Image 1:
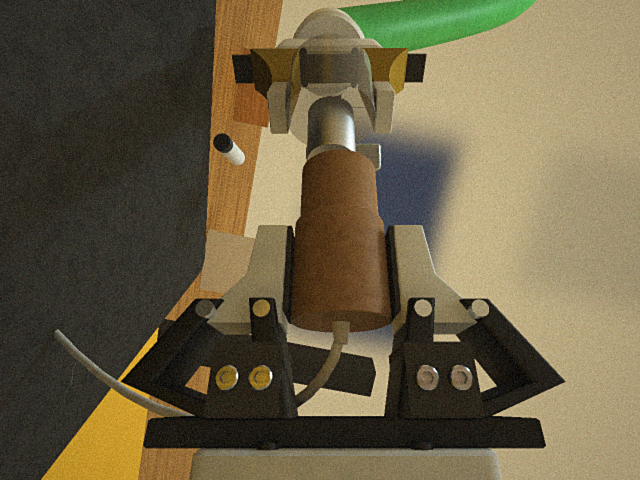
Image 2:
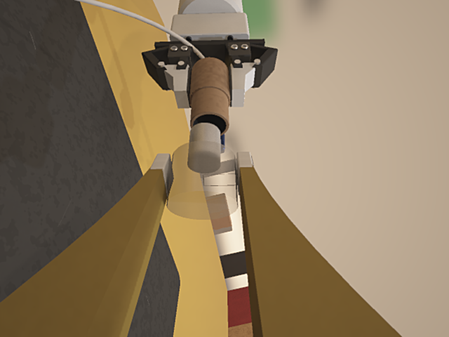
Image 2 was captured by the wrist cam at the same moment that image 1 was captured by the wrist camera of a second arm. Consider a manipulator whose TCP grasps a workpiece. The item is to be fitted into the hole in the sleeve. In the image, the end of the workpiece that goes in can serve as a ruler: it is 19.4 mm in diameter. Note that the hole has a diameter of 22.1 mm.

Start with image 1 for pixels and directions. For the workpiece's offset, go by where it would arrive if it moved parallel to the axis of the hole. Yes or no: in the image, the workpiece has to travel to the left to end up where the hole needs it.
No
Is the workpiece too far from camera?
Yes
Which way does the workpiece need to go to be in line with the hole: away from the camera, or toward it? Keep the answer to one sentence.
It needs to go toward the camera.
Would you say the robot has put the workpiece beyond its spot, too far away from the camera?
Yes
